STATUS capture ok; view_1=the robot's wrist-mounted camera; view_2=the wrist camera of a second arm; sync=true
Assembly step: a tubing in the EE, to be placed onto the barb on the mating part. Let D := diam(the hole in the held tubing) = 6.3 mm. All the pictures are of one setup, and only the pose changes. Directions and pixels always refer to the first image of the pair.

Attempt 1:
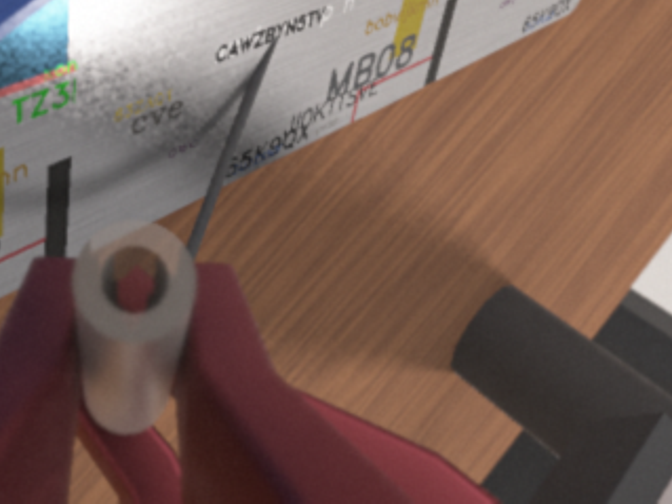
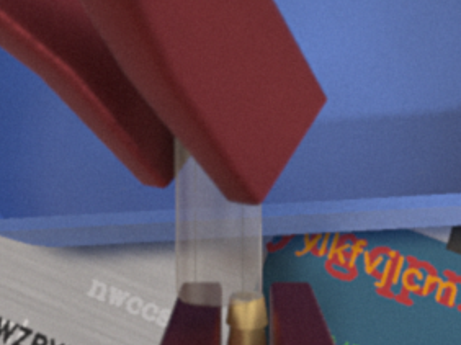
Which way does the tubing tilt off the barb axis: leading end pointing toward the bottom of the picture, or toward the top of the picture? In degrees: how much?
0°
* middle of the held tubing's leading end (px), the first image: (126, 388)

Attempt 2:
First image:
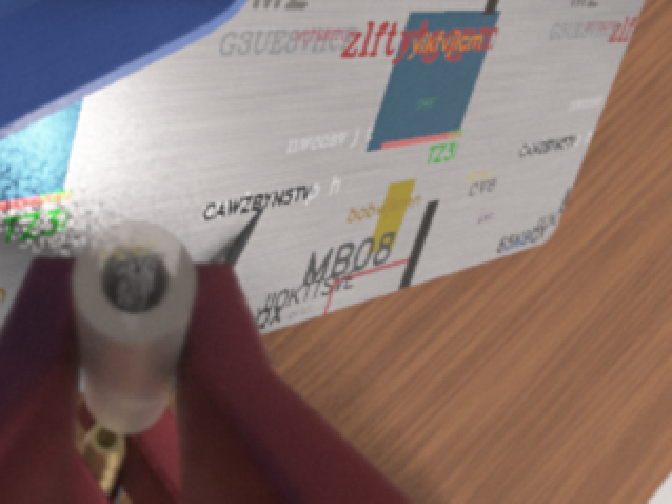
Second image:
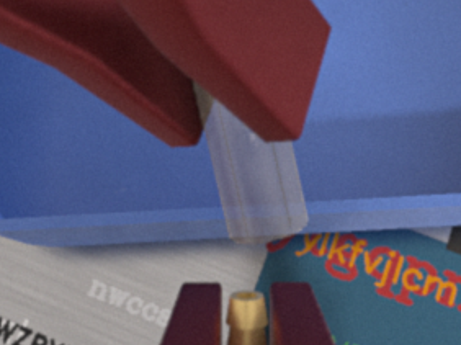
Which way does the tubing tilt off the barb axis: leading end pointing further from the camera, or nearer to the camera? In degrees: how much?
14° further
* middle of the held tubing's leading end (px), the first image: (126, 388)

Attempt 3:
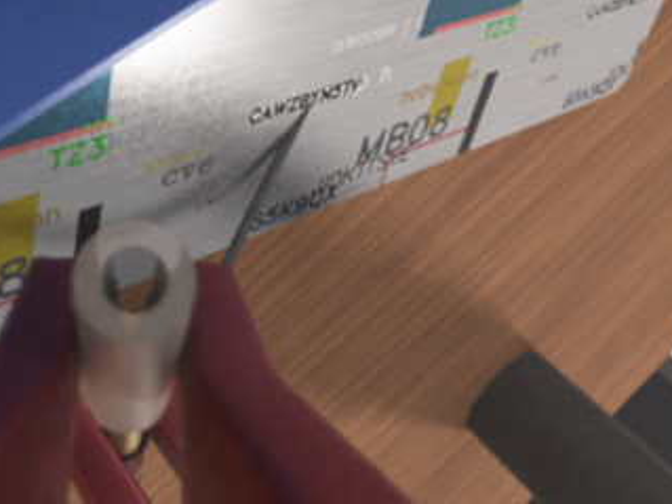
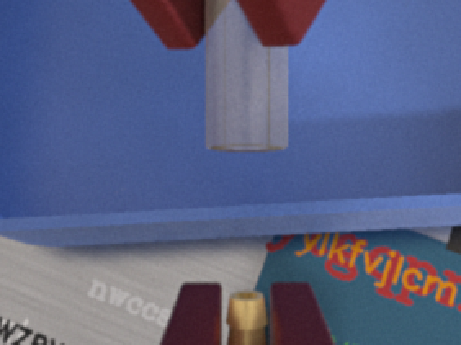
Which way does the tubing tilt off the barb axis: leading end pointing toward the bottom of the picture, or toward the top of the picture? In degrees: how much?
0°
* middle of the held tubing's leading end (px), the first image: (126, 388)
